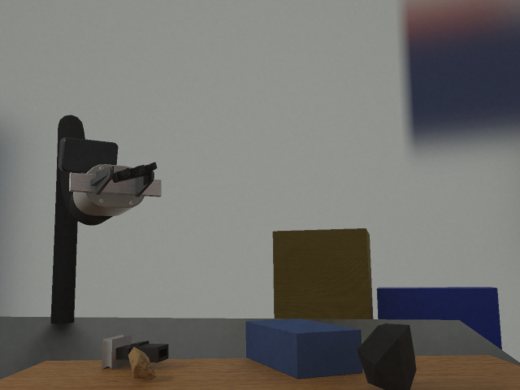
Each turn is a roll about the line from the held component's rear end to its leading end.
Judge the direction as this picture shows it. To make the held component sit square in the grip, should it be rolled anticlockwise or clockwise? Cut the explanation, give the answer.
Clockwise
